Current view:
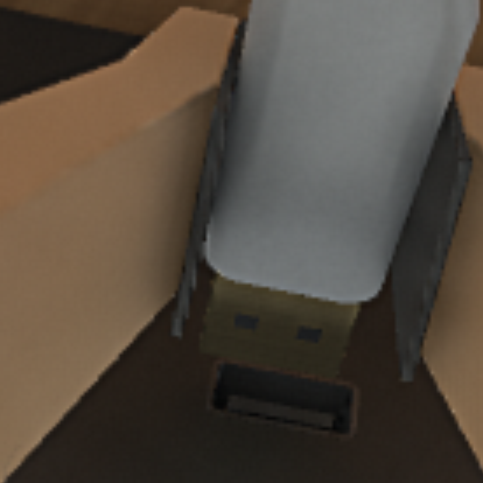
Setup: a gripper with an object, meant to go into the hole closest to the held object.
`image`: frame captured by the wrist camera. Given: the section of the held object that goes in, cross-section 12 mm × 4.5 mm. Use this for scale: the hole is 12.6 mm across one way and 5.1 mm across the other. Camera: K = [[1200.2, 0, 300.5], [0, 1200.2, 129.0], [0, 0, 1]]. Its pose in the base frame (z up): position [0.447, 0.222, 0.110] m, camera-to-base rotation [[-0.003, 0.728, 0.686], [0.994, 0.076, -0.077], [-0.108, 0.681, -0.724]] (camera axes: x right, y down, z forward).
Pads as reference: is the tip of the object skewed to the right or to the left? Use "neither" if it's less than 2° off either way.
neither
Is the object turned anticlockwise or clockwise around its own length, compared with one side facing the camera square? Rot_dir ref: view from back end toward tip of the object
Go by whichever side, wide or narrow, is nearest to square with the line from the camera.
anticlockwise
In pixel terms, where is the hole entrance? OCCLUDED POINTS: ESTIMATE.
[283, 398]
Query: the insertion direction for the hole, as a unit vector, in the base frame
[0.98, -0.17, 0.00]
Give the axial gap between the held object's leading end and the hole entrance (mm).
6.0
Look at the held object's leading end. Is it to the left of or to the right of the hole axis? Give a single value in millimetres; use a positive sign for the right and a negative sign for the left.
-2.4
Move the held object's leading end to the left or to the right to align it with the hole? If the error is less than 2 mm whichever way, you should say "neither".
right
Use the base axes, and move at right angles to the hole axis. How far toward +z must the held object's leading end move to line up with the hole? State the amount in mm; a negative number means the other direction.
0.9
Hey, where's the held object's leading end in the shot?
[270, 346]
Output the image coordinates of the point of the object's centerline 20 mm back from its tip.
[312, 192]
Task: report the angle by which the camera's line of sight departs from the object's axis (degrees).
36
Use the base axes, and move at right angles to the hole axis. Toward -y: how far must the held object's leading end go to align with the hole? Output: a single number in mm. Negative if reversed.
-2.3
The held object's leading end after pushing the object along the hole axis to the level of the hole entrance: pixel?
[259, 384]
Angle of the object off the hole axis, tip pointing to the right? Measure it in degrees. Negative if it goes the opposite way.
0
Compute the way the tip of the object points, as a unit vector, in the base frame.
[0.98, -0.18, 0.00]
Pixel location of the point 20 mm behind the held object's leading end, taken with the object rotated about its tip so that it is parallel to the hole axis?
[311, 192]
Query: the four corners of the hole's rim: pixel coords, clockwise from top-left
[219, 361], [354, 387], [349, 435], [210, 408]
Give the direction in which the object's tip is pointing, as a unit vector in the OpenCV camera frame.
[-0.18, 0.70, 0.69]
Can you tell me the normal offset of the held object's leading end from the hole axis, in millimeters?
2.5
